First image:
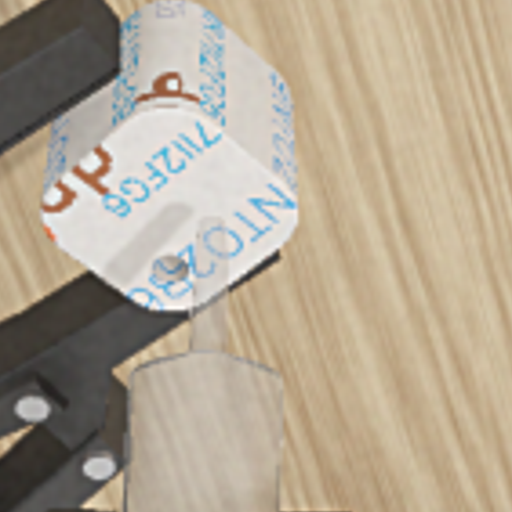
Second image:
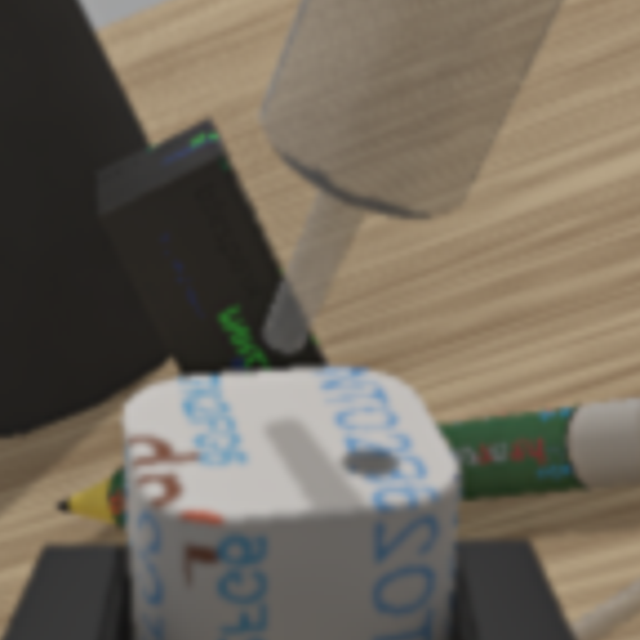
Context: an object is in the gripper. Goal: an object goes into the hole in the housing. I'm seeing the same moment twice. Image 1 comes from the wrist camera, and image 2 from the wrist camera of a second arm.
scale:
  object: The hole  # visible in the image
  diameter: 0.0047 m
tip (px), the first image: (212, 222)
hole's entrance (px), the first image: (170, 269)
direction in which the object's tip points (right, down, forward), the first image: [0.03, -0.95, 0.30]
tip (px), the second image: (282, 338)
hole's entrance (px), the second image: (369, 462)
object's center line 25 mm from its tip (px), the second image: (394, 83)
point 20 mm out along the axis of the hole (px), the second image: (378, 216)
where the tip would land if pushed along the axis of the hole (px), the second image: (282, 401)
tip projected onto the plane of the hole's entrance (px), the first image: (212, 191)

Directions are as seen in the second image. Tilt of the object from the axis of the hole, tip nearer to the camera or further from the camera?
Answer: further

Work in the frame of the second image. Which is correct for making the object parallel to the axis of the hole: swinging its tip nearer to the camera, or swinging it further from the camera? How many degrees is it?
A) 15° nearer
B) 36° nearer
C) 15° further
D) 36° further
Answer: A

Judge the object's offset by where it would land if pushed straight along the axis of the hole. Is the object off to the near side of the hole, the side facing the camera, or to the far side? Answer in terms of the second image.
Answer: far

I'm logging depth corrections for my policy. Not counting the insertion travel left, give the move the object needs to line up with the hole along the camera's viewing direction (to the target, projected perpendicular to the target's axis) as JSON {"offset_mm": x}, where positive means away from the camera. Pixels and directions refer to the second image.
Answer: {"offset_mm": -11}

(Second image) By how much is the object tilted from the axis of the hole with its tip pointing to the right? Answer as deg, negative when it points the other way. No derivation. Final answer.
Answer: -19

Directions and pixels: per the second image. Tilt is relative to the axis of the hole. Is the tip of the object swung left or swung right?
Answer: It's swung left.
